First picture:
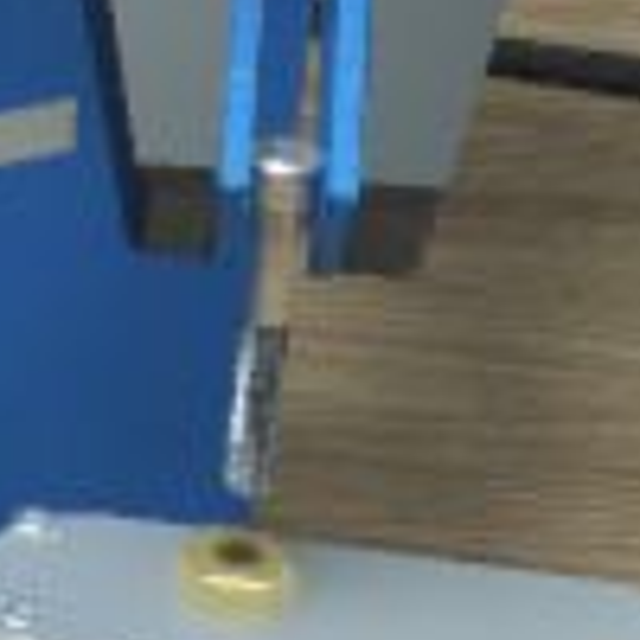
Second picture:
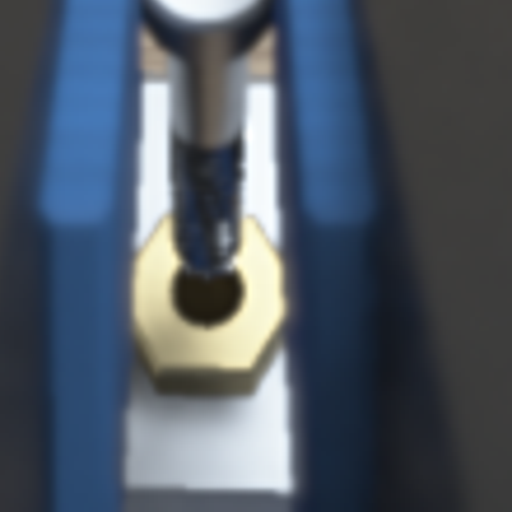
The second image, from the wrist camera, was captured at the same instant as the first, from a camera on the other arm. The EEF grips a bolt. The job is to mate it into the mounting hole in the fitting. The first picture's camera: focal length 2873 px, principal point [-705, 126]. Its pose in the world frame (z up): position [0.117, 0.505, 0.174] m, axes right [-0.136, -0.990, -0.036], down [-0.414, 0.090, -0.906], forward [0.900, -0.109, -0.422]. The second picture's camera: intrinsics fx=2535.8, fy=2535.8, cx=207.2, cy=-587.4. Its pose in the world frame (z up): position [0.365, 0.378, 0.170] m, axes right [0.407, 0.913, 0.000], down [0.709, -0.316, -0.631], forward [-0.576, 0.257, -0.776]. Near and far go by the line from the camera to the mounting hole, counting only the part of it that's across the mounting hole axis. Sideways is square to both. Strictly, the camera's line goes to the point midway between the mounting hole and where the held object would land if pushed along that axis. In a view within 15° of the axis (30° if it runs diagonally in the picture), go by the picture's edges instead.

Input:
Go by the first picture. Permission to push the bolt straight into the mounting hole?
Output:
Yes. It's lined up and straight, so push it straight in.
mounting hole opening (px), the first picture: [238, 553]
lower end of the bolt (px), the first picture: [246, 485]
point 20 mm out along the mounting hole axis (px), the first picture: [262, 355]
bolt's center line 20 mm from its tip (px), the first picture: [271, 282]
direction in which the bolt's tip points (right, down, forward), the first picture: [0.04, 0.91, 0.42]
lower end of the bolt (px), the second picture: [207, 241]
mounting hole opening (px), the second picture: [207, 290]
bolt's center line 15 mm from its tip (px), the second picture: [207, 124]
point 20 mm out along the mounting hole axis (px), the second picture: [207, 143]
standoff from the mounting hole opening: 7 mm
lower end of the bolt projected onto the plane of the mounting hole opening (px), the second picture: [207, 289]
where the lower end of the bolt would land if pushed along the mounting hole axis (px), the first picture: [238, 554]
